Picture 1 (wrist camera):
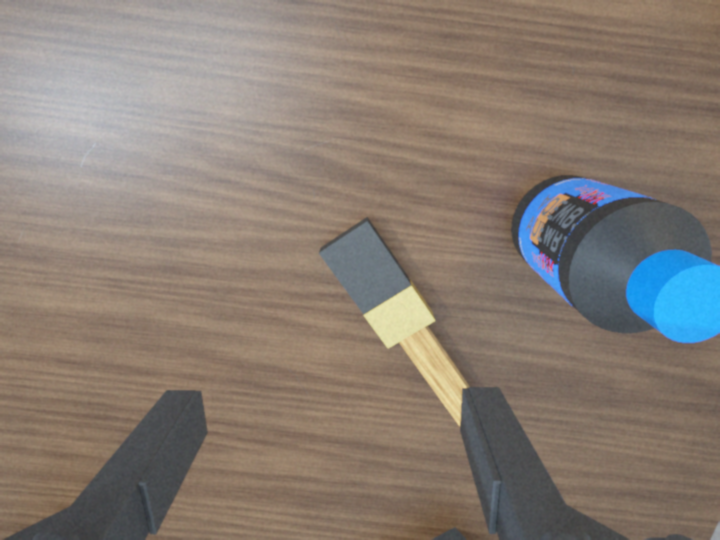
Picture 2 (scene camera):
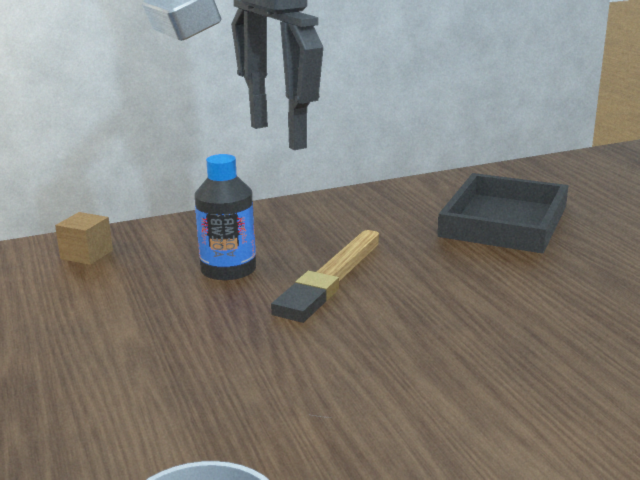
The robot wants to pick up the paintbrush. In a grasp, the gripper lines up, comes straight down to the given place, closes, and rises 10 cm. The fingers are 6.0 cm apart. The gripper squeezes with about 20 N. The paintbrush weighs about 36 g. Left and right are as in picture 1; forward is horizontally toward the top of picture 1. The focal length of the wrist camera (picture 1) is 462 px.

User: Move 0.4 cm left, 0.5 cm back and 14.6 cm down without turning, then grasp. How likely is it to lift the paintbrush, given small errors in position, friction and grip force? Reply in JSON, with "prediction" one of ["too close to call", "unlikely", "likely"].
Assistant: {"prediction": "unlikely"}

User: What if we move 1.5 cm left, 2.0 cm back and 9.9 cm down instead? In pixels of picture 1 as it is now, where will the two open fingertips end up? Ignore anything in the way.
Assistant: [250, 315] and [382, 313]

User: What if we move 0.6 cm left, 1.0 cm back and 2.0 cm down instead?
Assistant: [210, 399] and [422, 397]

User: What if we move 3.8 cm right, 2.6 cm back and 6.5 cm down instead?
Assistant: [368, 367] and [525, 365]

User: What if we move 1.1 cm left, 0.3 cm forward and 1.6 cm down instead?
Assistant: [181, 365] and [406, 362]

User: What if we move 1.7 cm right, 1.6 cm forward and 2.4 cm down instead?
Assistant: [289, 310] and [510, 306]

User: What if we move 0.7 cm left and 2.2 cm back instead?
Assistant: [188, 483] and [427, 482]

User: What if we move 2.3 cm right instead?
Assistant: [301, 412] and [558, 410]
